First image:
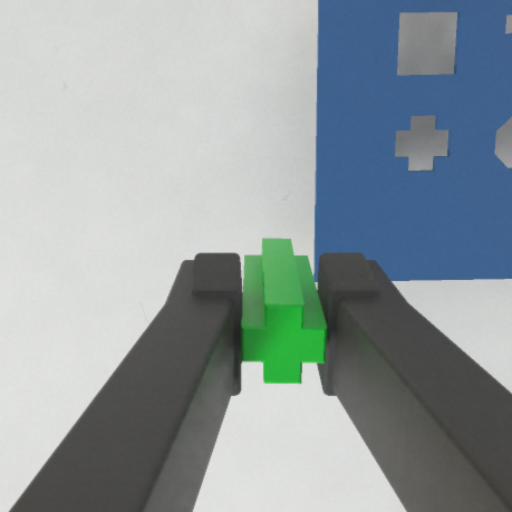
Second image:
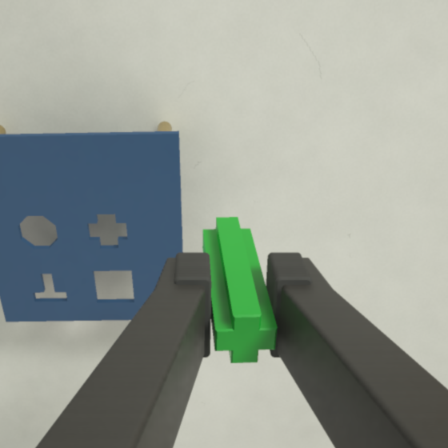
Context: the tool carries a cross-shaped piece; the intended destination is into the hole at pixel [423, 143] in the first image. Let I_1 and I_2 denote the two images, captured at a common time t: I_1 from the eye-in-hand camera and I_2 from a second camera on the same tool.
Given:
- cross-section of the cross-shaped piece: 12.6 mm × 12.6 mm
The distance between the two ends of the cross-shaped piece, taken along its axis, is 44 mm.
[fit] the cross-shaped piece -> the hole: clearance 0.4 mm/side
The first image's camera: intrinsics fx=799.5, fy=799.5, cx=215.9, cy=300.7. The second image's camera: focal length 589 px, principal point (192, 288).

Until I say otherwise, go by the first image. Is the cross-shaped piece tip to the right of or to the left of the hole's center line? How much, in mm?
38 mm left

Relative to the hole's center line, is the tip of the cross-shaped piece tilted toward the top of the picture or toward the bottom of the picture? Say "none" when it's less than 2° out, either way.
none

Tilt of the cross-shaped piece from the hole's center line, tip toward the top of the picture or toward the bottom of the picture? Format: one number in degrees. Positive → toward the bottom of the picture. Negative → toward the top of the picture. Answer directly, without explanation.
-1

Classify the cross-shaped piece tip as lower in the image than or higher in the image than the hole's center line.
lower

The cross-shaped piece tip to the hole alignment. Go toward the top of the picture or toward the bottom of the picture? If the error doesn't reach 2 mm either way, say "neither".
up
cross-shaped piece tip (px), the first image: (275, 268)
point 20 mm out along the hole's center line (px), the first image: (445, 152)
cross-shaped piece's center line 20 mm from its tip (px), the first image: (278, 297)
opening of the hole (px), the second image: (107, 231)
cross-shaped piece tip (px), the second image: (226, 237)
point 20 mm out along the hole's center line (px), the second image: (100, 262)
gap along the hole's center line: 41 mm
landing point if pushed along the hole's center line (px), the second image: (220, 174)
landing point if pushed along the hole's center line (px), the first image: (264, 229)
